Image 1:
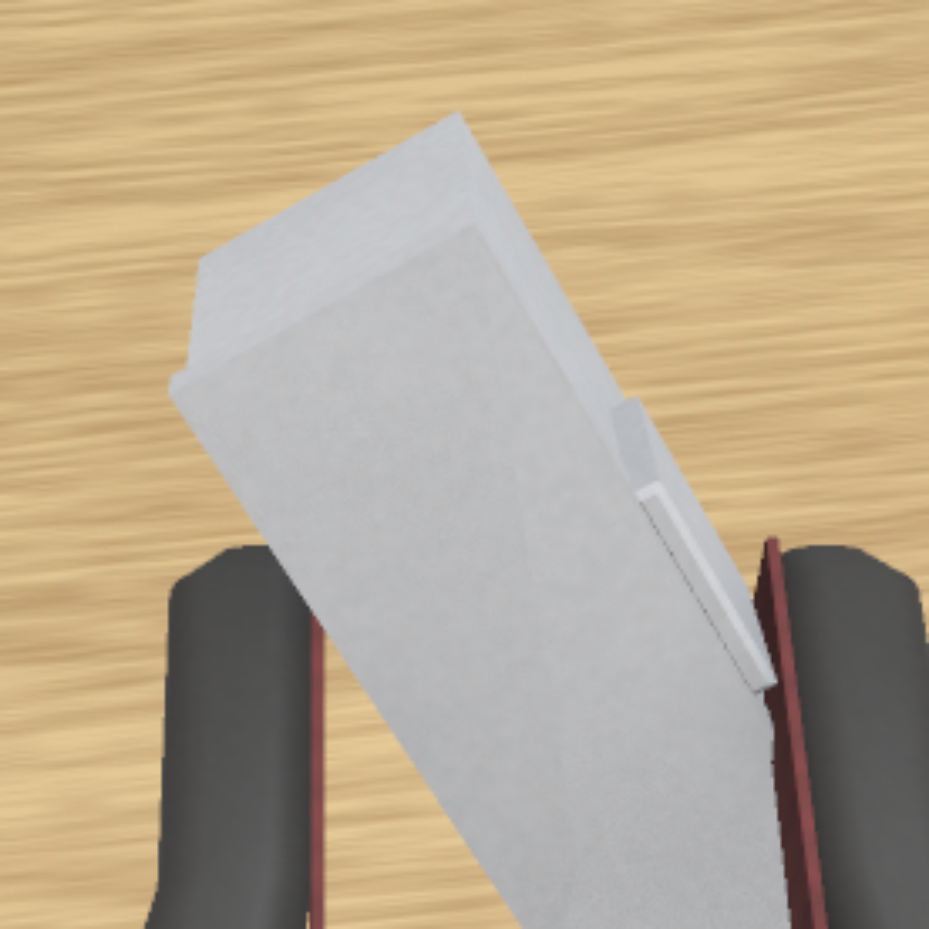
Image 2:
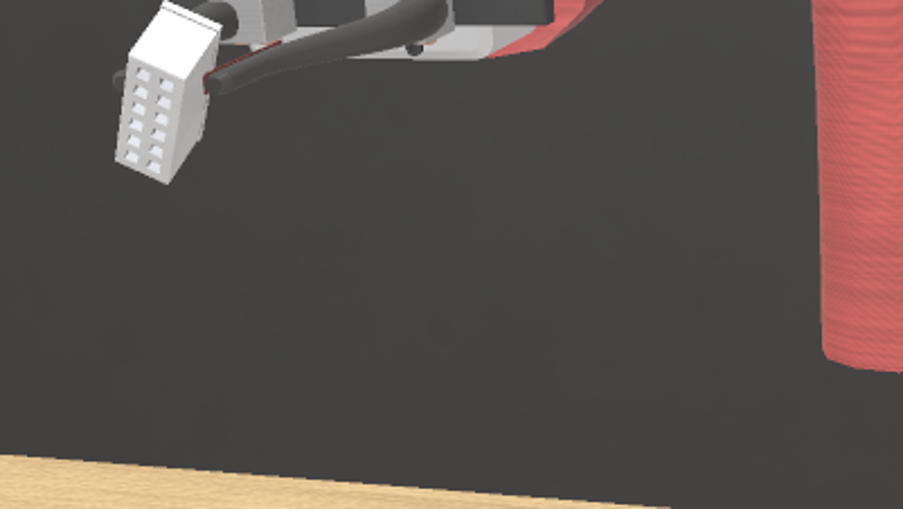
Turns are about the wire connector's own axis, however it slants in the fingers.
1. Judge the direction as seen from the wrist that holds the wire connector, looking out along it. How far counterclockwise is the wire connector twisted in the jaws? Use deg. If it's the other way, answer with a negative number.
31
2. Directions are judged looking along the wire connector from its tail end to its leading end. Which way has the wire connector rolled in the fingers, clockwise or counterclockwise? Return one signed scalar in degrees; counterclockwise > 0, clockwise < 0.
31
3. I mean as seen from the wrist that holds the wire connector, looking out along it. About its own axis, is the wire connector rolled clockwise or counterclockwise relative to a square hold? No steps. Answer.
Counterclockwise
